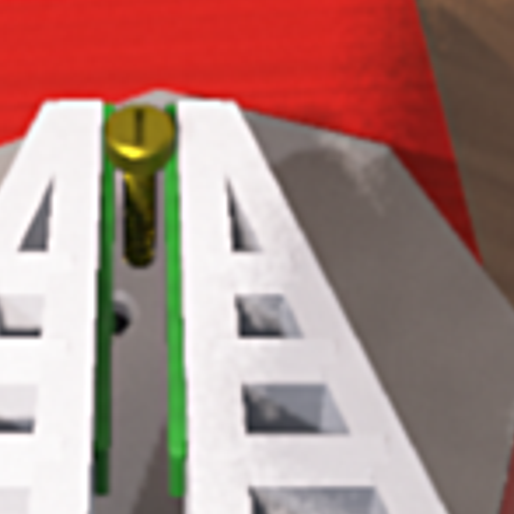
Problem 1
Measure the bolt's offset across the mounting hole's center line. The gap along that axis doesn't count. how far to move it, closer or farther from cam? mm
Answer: farther, 4.5 mm

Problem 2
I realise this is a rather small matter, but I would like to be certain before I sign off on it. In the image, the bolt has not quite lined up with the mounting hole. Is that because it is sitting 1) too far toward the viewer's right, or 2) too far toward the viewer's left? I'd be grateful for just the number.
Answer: 1

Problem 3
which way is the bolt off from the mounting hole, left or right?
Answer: right

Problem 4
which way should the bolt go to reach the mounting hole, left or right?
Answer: left

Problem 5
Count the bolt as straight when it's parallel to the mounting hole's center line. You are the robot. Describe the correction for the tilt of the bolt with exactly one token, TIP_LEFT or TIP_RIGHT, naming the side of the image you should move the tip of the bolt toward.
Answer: TIP_RIGHT

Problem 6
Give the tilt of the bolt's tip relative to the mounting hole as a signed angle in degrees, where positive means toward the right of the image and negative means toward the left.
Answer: -3°
